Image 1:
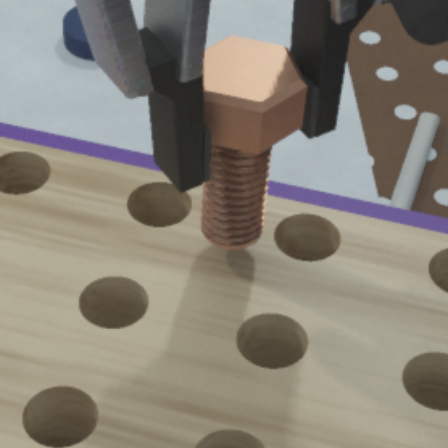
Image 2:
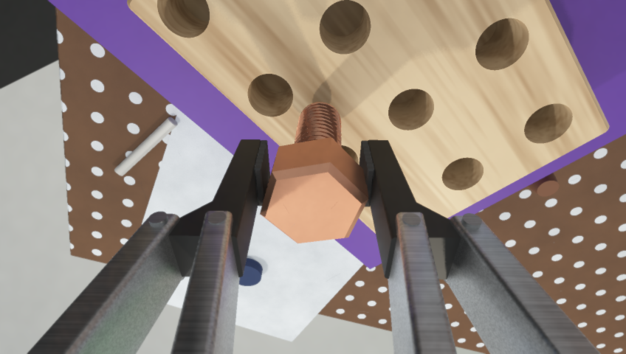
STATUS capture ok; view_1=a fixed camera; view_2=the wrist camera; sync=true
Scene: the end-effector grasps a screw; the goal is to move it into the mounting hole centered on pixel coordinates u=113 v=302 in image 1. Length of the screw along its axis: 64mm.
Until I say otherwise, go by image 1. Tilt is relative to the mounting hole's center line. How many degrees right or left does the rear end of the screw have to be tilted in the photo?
2° left.

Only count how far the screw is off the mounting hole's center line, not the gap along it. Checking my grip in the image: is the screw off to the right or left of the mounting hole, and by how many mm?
Right, 36.3 mm

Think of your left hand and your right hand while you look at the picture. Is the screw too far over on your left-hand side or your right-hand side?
It's too far over on the right-hand side.

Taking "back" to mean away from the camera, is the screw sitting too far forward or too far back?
too far back
